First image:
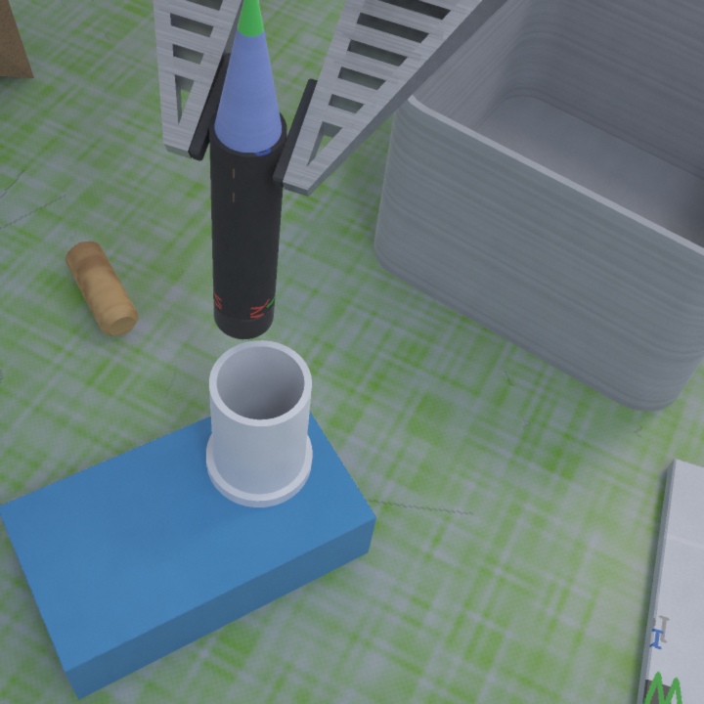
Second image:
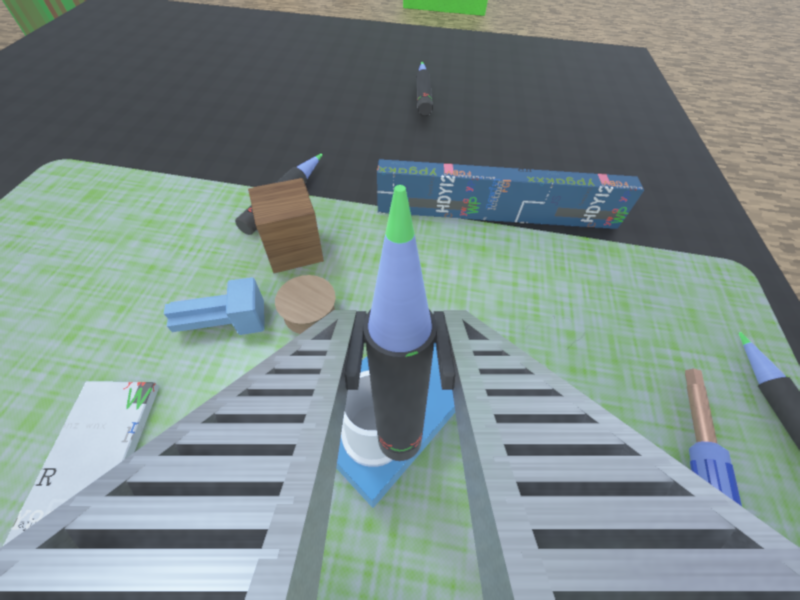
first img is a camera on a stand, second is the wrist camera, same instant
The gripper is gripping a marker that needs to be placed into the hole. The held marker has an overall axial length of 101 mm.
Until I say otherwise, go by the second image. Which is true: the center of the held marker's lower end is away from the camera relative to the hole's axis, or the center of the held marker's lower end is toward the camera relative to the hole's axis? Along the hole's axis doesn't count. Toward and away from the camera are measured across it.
toward
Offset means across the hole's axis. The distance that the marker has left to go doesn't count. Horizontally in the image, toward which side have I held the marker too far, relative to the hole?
The right.
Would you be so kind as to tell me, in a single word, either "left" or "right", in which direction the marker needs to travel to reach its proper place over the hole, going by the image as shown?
left
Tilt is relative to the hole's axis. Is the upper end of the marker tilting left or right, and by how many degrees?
Left, 3 degrees
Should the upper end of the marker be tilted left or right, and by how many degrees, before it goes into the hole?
Right, 3 degrees
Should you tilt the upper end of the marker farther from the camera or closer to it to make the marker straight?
closer
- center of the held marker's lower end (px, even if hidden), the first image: (243, 316)
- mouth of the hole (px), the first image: (260, 382)
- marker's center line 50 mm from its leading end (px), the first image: (246, 188)
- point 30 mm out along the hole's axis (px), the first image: (262, 308)
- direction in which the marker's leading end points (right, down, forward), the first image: [-0.11, 0.51, 0.86]
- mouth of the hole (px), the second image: (372, 401)
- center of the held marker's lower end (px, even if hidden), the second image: (400, 439)
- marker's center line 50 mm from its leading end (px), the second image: (400, 368)
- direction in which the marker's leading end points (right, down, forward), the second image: [0.00, 0.63, 0.78]
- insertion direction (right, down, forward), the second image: [-0.04, 0.58, 0.81]
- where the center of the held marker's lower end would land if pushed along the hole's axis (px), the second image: (399, 442)
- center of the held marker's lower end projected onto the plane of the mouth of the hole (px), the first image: (243, 325)
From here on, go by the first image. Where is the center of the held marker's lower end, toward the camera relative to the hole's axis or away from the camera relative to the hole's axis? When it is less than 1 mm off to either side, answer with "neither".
away
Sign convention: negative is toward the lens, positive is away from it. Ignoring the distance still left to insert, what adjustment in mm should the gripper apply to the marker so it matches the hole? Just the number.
-17.5
